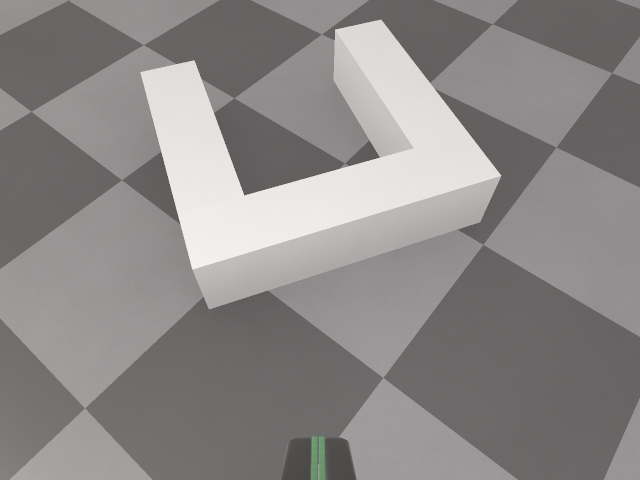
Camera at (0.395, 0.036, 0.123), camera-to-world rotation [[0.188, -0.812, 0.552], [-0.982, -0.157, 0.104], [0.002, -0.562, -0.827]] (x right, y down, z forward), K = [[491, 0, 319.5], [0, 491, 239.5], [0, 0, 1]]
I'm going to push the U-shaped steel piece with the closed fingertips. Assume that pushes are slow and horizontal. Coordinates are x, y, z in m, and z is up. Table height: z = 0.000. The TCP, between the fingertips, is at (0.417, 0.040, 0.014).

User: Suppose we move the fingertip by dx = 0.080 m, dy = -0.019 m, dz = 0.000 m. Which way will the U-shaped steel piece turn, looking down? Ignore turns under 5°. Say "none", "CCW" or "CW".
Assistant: CCW

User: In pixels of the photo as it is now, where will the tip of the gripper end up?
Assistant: (433, 175)

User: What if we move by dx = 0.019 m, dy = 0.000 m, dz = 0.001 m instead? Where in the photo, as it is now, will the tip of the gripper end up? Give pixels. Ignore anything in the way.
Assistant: (334, 356)

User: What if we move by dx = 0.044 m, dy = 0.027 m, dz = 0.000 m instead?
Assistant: (249, 250)
